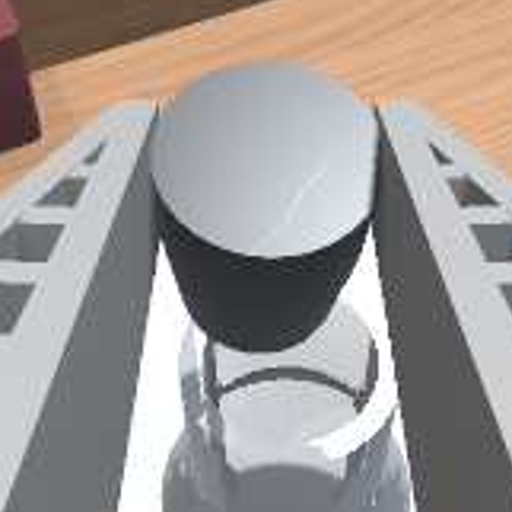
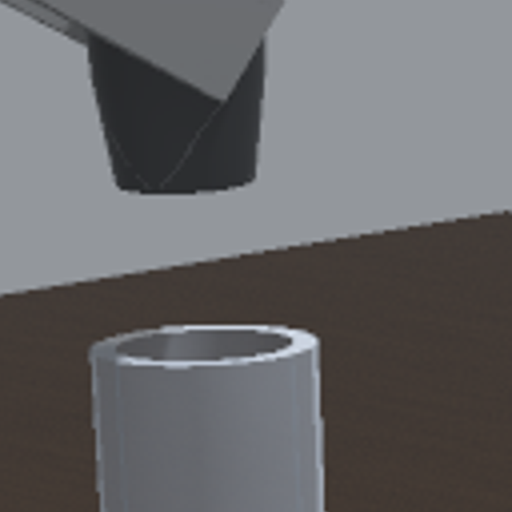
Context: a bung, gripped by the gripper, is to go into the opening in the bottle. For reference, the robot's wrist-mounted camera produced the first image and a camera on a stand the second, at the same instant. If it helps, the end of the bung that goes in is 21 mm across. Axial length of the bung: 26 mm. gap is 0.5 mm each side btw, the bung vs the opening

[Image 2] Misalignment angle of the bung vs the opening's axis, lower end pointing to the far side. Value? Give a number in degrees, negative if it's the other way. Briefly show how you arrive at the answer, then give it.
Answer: If it were straight, the bung would be seen about 82° from end-on
It's seen about 80° from end-on
Its top leans 82 - 80 = 2° to the near side, so its lower end points to the far side
Answer: +2
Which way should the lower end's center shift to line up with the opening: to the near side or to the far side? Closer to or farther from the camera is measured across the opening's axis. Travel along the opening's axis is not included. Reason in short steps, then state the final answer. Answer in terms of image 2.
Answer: Image 2: lower end at [185, 181], opening at [204, 344]
Image 1: lower end at [257, 284], opening at [290, 362]
Let g be the gap along the axis, d the offset away from image 2's camera, and s the offset to the right in image 2
s ≈ -1.2 mm
In image 2 it looks 20.1 mm out along the axis: 0.98 g + 0.18 d = 20.1
In image 1 it looks -3.9 mm across the axis (right is positive): -0.97 d + 0.26 s = -3.9
Solving: g = 19.8 mm, d = 3.7 mm
Answer: Near side
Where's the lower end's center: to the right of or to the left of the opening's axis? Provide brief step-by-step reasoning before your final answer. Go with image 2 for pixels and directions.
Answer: Lower end at [185, 181], opening at [204, 344]
Gap along the axis ≈ 19.7 mm
Pushed straight in, it lands at [194, 339]
Its miss has a component of 9.9 px left
Scale that way ≈ 8.17 px/mm
Offset = 9.9 / 8.17 = 1.2 mm
Answer: Left
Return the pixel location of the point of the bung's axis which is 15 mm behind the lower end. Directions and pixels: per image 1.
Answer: [263, 214]
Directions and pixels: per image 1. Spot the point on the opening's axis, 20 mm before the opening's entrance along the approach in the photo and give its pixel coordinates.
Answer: [293, 282]
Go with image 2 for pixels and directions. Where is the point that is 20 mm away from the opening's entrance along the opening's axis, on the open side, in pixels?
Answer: [195, 182]
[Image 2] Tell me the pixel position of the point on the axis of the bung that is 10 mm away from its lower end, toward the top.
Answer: [180, 99]
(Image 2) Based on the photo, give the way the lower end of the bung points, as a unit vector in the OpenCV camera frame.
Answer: [0.03, 0.94, 0.33]
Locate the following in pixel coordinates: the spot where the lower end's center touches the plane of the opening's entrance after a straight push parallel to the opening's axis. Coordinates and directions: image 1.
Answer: [258, 362]
